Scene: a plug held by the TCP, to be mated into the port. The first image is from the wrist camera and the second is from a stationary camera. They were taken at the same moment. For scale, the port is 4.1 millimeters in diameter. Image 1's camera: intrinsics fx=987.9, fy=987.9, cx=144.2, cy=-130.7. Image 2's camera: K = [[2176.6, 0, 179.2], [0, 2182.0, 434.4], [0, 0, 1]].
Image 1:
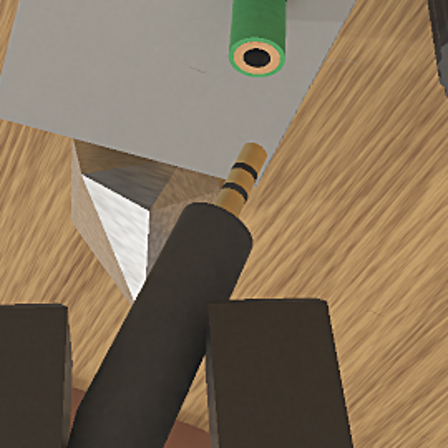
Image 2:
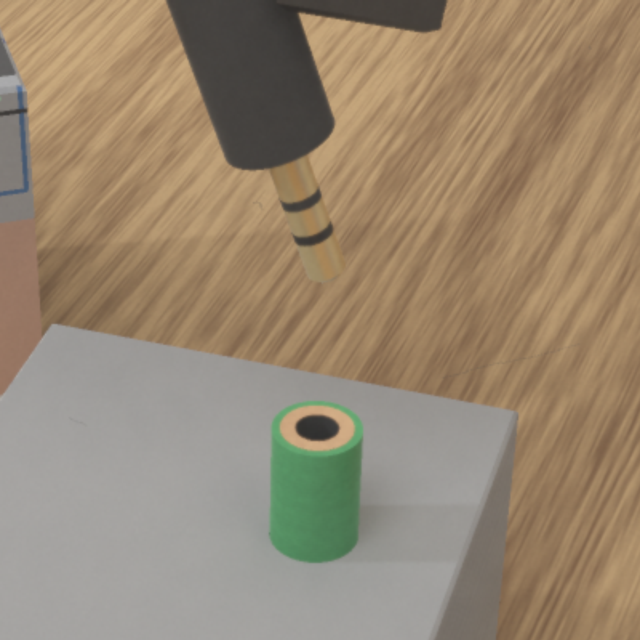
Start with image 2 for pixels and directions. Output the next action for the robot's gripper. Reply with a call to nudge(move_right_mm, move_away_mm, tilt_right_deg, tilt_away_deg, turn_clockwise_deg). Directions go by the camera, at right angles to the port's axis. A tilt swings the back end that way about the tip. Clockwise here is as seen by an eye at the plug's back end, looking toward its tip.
nudge(-0.5, 0.0, 19, -1, 0)
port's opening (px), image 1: (256, 57)
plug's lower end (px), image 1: (256, 149)
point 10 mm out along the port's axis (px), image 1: (254, 109)
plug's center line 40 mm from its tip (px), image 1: (122, 423)
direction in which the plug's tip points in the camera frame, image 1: [0.44, -0.52, 0.74]
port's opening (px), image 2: (317, 428)
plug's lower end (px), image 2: (328, 274)
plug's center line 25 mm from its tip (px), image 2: (238, 22)
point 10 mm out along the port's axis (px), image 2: (320, 338)
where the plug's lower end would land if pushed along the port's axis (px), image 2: (323, 428)
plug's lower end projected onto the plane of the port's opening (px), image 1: (260, 58)

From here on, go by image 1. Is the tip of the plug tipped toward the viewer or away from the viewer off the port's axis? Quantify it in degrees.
away, 1°

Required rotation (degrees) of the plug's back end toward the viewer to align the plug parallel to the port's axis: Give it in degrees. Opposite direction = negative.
-1
